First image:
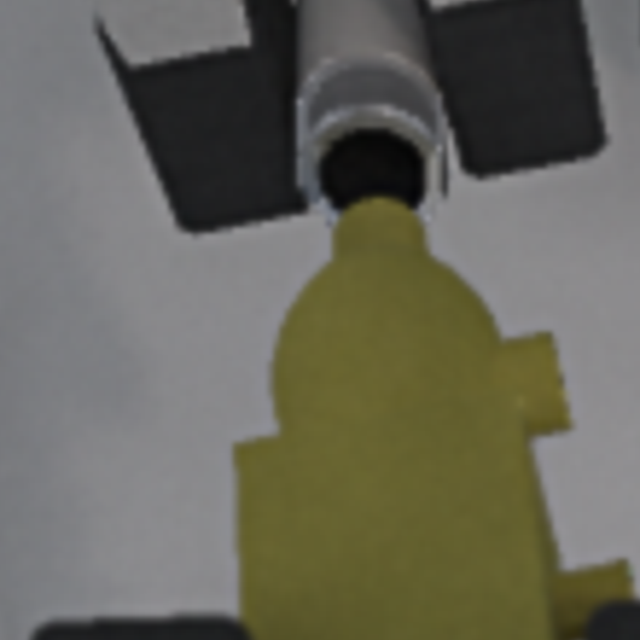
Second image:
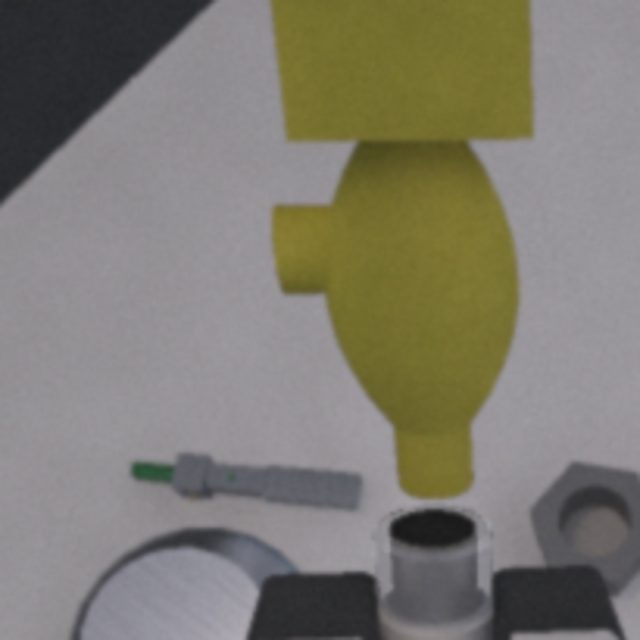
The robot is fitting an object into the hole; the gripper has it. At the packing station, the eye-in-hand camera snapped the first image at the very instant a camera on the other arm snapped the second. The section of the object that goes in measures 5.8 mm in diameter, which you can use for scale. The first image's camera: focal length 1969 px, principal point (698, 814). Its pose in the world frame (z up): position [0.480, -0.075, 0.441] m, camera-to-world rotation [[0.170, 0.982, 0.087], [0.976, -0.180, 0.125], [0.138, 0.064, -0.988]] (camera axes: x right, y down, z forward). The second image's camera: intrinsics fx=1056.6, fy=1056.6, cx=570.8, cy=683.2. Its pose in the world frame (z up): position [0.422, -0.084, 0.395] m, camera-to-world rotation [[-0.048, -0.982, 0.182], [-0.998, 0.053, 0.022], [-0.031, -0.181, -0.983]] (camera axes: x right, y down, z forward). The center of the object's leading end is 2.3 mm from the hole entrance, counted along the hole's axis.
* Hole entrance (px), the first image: (373, 177)
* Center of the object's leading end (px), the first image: (379, 239)
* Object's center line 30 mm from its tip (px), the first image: (410, 570)
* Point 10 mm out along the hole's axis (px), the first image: (377, 272)
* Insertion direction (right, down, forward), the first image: [-0.13, -0.75, 0.65]
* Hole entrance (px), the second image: (433, 527)
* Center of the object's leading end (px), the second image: (436, 485)
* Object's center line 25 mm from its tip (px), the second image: (411, 118)
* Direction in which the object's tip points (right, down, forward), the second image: [-0.01, 0.83, 0.56]
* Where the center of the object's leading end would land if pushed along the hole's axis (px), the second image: (437, 512)
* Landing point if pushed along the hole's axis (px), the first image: (378, 218)
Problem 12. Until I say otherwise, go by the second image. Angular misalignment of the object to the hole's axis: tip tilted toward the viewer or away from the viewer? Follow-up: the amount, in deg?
0°
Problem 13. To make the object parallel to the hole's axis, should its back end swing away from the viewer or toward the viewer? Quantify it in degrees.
0°
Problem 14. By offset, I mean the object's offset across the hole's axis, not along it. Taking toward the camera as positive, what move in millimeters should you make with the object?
2.8 mm
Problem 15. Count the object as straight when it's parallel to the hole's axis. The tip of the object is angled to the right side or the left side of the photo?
It is angled to the right side.
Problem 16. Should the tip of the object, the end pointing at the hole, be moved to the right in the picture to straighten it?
No
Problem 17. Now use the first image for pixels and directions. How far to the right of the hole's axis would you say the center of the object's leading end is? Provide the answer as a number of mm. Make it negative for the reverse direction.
0.2
